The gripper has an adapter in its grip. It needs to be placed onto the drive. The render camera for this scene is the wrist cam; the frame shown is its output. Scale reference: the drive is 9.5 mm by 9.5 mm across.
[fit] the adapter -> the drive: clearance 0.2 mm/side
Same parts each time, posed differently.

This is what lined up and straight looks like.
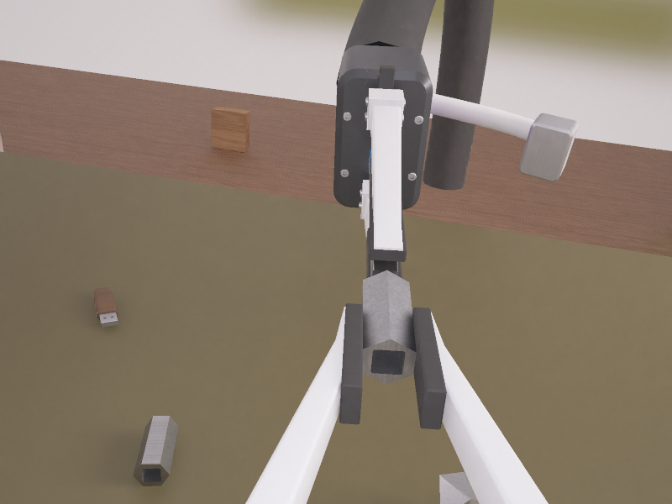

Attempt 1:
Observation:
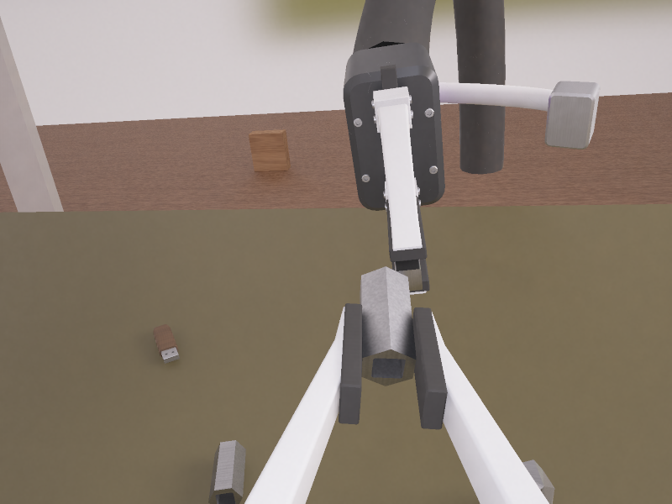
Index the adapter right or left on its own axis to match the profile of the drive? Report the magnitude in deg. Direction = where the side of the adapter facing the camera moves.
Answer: left, 11°

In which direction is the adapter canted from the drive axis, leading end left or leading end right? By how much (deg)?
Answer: 0°

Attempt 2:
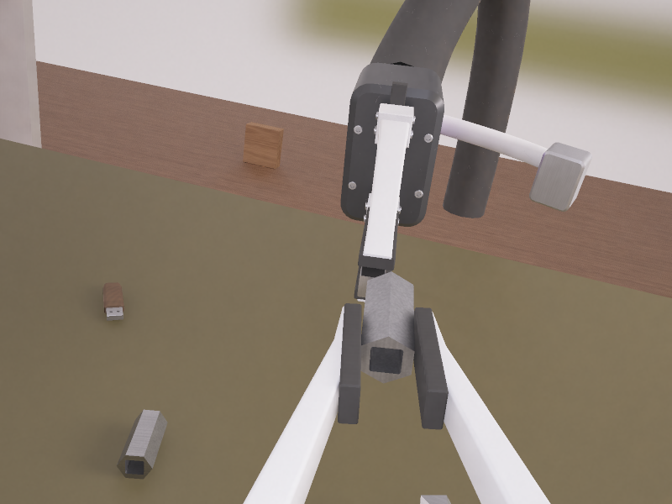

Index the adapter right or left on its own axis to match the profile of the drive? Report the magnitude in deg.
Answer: right, 3°

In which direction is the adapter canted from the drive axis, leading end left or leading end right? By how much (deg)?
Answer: left, 1°

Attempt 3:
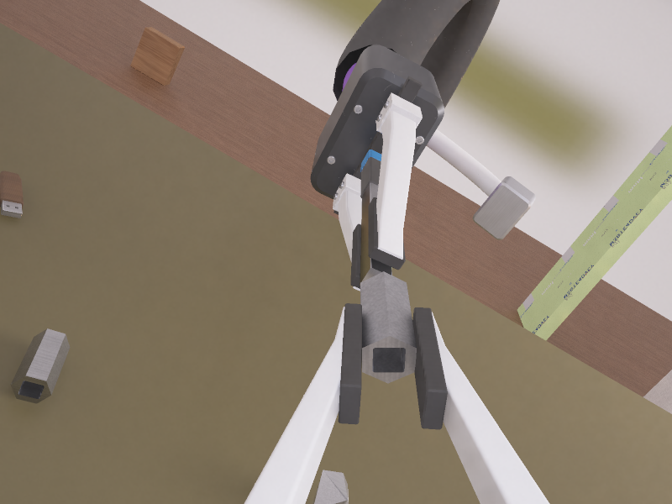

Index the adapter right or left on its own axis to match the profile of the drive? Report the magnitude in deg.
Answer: right, 27°

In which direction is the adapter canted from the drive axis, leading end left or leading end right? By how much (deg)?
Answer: left, 2°

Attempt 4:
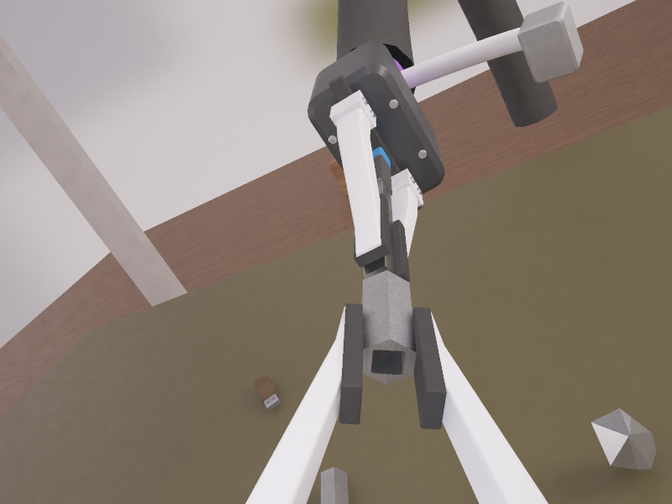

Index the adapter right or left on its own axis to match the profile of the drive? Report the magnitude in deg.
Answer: left, 34°

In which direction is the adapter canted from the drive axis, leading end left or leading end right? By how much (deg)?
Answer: 0°

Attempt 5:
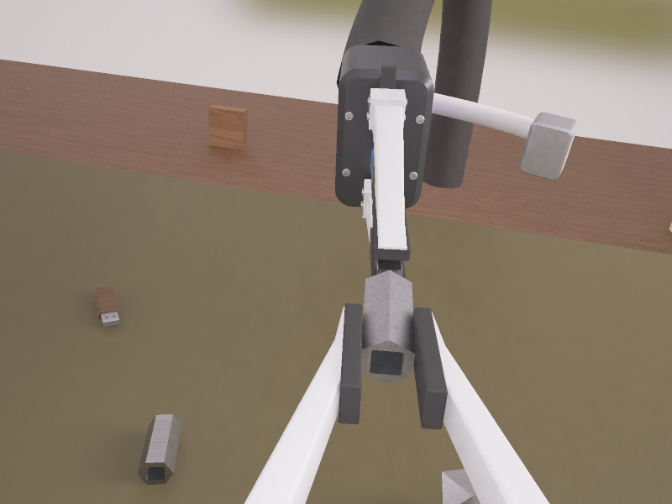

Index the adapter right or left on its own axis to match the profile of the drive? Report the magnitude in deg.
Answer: 0°

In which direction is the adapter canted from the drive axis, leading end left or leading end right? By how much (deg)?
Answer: right, 2°

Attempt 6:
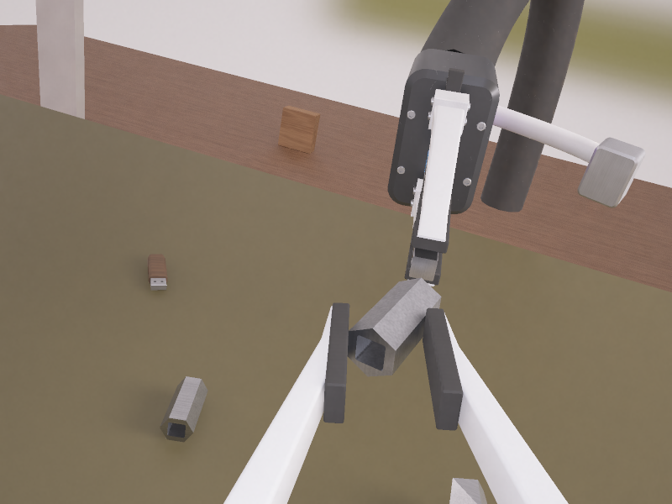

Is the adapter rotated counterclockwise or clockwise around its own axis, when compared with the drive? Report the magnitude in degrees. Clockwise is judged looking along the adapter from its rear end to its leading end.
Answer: counterclockwise, 4°

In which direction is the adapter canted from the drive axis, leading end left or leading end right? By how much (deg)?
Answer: right, 20°

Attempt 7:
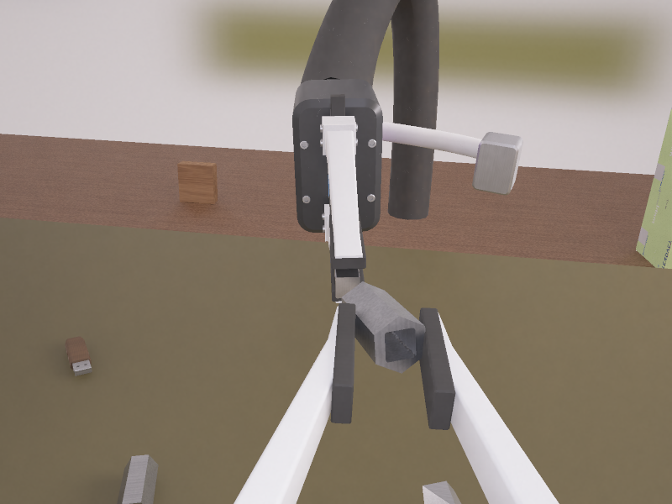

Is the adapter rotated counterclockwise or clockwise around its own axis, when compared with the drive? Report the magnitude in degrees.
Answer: counterclockwise, 1°

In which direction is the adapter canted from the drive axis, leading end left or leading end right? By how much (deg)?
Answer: left, 15°
